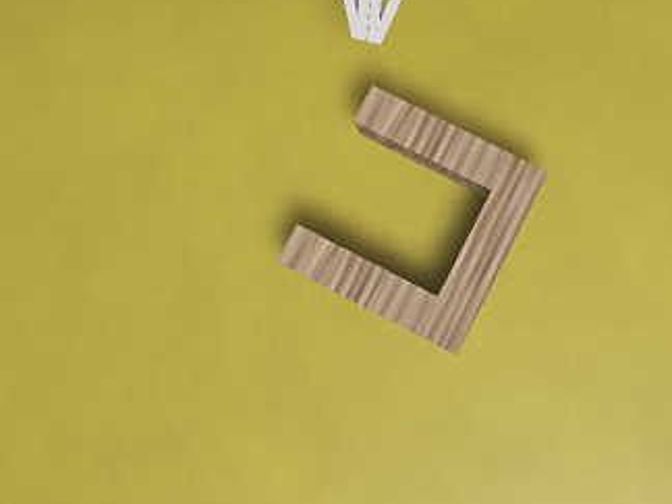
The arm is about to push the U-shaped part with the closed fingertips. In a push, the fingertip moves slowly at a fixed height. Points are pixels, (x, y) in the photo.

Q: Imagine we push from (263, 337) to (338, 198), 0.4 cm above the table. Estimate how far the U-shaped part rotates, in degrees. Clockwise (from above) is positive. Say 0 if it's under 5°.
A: 40
